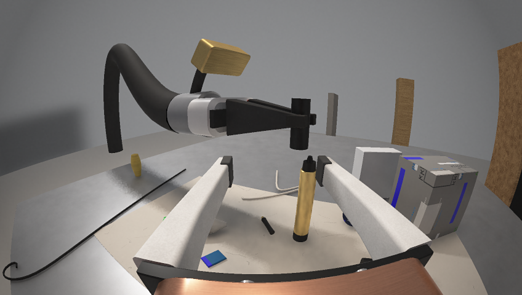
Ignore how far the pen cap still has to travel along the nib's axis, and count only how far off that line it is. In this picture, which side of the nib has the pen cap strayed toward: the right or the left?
It has strayed toward the left.
